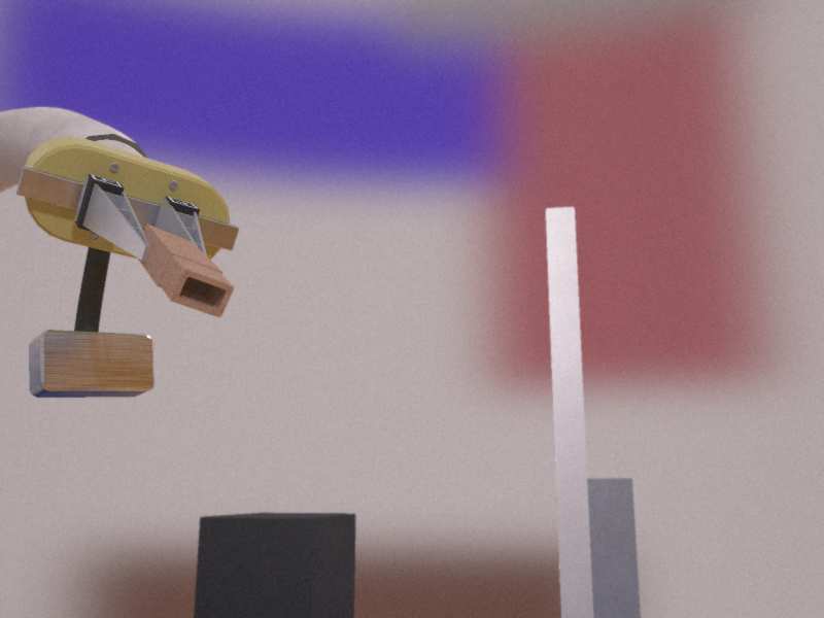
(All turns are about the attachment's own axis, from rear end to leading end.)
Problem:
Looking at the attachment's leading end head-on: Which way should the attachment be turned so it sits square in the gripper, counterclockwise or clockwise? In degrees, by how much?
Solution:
Counterclockwise, 7 deg
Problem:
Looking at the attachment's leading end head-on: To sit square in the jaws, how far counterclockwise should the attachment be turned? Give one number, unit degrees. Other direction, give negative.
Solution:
+7
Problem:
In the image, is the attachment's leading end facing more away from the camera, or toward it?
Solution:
Toward
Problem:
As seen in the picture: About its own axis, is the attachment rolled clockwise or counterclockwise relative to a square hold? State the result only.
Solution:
Clockwise
